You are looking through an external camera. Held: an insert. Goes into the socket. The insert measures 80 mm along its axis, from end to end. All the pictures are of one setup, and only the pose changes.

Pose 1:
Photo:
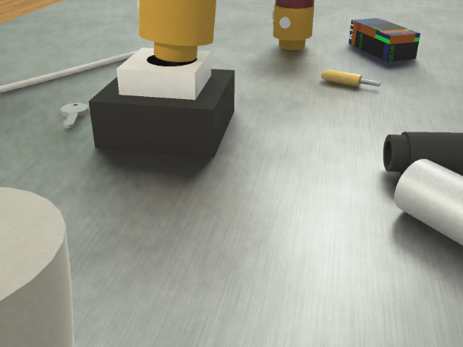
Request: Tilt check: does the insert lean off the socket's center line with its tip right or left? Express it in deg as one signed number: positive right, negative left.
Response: -5

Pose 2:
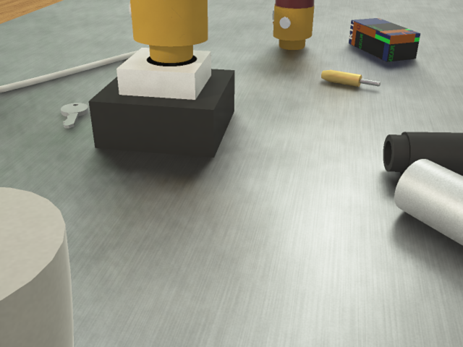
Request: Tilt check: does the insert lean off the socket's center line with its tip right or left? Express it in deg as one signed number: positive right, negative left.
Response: 0

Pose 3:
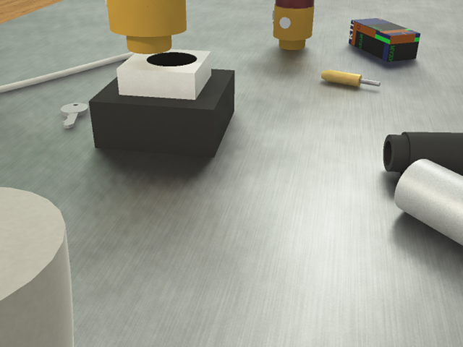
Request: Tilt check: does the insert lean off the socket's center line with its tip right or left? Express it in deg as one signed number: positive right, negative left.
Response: 0
